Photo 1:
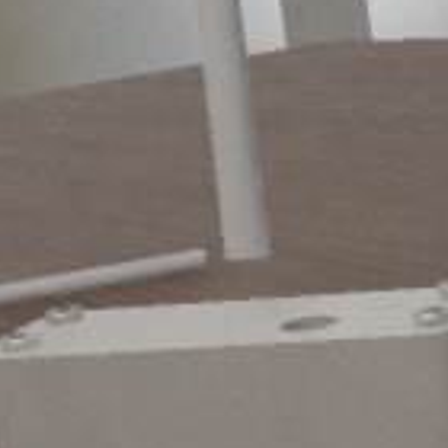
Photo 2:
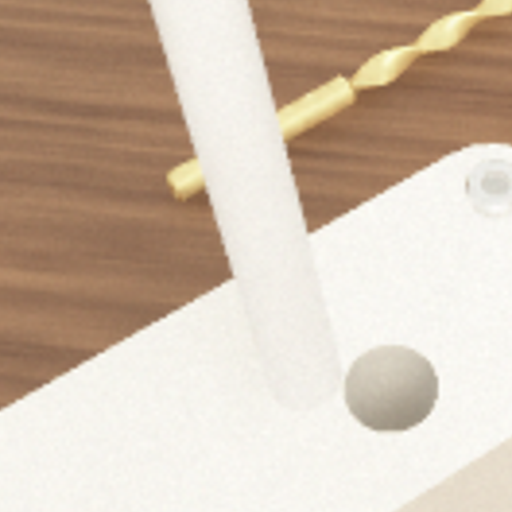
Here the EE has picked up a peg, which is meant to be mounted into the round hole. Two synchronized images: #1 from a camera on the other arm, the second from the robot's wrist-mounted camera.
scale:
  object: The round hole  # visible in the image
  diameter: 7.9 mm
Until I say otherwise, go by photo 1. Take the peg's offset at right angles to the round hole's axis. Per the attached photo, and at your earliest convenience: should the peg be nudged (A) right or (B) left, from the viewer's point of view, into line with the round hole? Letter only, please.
A

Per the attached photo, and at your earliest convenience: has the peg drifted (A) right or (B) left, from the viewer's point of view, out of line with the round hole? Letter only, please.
B

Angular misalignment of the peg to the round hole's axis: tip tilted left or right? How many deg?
left, 1°

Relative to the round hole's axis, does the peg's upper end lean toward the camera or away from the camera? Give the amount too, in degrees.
away, 8°

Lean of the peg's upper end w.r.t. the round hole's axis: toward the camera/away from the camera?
away

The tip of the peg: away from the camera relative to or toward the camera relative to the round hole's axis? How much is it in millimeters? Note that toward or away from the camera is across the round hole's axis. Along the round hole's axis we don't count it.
away, 2.9 mm
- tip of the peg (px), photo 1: (248, 260)
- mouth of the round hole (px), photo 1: (309, 323)
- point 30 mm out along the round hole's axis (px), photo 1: (278, 98)
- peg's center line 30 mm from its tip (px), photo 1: (222, 34)
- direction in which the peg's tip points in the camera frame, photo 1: [0.12, 0.99, -0.02]
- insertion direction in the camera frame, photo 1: [0.13, 0.98, 0.12]
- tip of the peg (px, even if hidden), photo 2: (306, 380)
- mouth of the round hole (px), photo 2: (390, 388)
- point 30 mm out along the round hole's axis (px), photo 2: (380, 197)
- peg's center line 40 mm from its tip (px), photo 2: (210, 41)
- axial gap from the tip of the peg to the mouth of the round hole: 9.0 mm
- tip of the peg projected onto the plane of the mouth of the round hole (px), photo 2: (312, 430)
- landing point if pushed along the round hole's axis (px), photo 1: (257, 326)

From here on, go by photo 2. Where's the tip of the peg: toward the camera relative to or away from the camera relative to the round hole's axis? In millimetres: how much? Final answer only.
toward, 3.0 mm

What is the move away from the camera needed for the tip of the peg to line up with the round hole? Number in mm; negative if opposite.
3.0
